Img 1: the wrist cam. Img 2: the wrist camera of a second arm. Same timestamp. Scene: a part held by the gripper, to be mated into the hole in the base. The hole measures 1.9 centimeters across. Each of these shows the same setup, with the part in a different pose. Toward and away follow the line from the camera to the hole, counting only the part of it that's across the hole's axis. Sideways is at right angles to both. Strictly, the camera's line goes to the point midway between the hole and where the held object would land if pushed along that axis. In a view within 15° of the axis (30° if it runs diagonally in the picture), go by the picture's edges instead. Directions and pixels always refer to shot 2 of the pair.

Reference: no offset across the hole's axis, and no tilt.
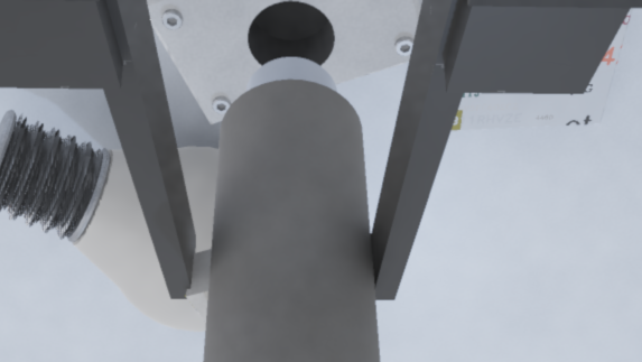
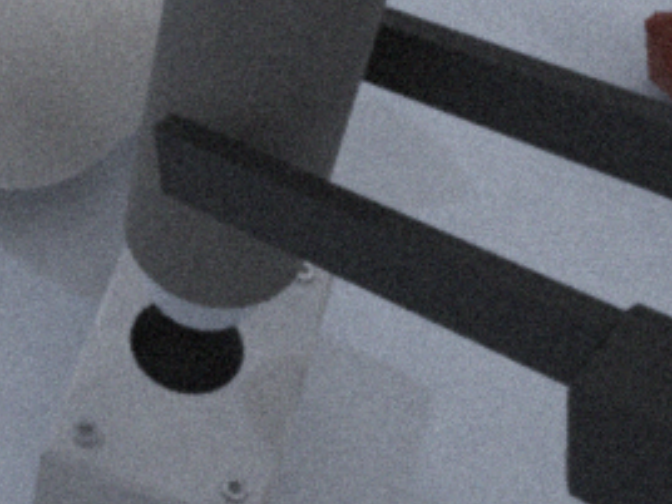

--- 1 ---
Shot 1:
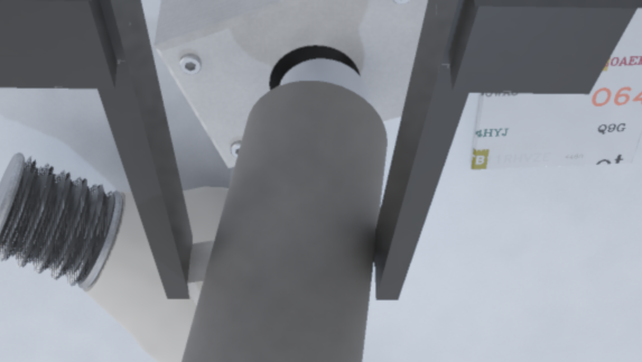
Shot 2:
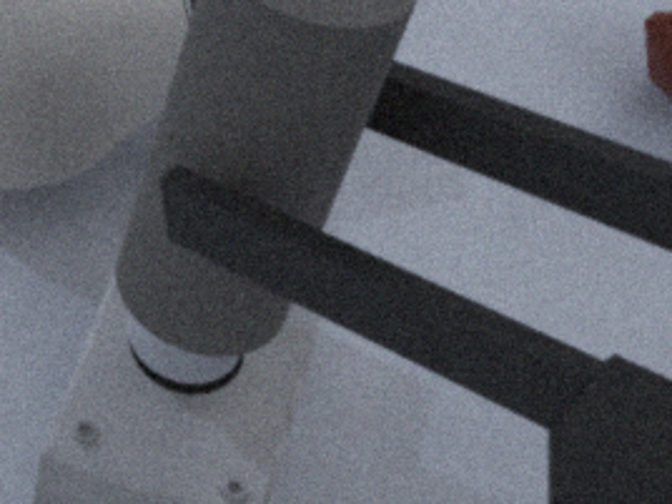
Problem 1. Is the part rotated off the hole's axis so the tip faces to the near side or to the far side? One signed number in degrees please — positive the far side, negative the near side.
-7
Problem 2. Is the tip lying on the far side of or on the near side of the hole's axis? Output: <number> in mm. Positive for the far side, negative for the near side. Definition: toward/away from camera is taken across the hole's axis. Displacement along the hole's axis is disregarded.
-2
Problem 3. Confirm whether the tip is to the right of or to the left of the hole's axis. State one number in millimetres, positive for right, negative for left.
-1
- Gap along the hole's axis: 4 mm

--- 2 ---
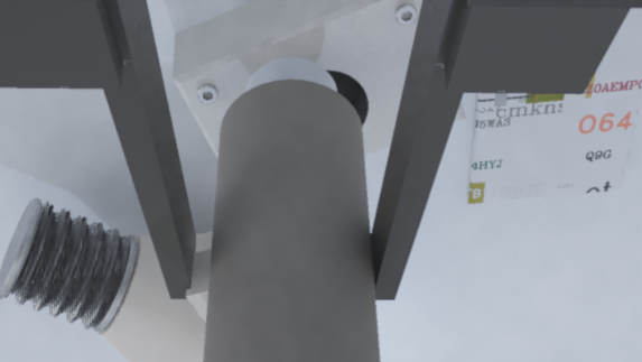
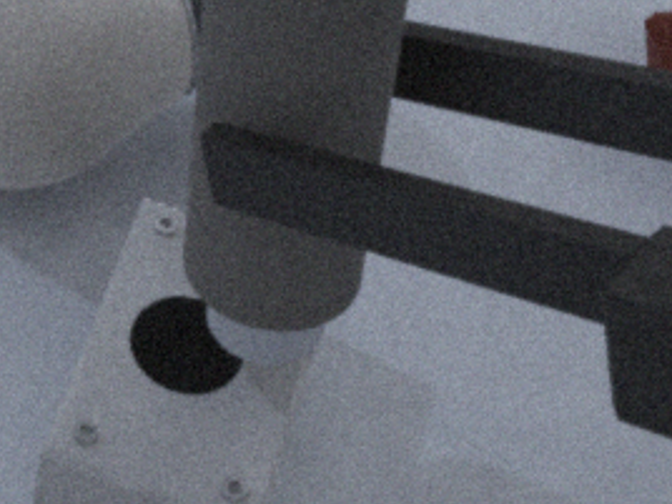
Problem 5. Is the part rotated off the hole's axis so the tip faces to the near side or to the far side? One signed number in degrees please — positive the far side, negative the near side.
-7
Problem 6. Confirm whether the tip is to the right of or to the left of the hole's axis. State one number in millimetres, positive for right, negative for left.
11
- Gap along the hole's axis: 7 mm

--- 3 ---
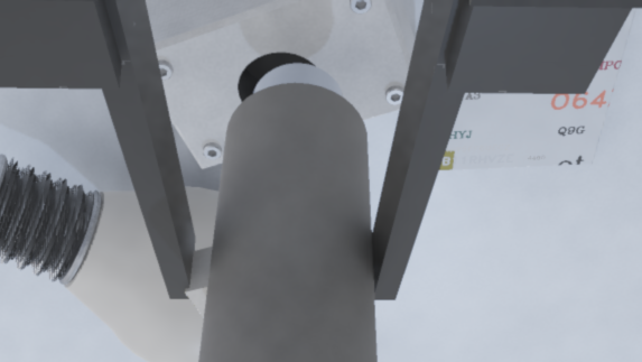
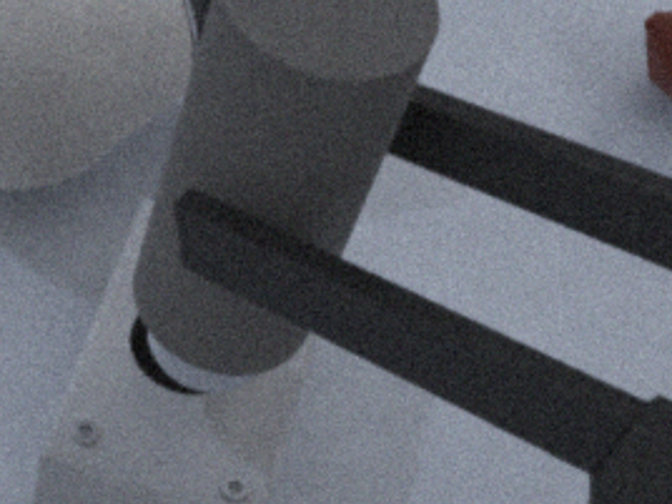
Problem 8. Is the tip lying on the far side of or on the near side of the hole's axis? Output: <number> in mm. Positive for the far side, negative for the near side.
-5
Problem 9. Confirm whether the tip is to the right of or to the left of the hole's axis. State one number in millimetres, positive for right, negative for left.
3
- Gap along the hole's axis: 10 mm

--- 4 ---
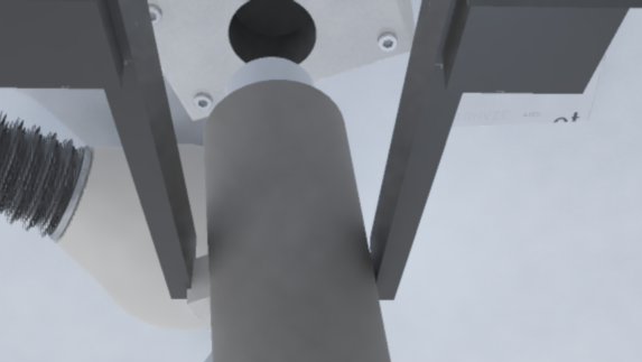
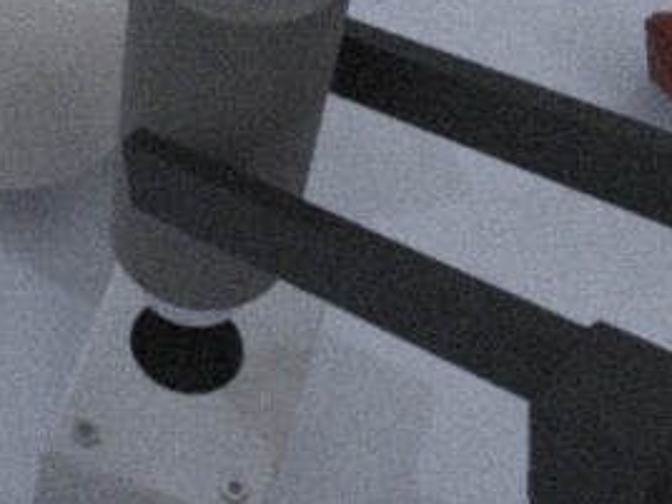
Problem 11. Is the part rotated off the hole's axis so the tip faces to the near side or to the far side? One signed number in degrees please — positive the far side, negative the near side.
4
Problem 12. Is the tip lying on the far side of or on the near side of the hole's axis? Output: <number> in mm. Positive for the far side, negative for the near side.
1
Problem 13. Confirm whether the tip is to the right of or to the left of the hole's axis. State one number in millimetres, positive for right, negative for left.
-2
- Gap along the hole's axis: 17 mm
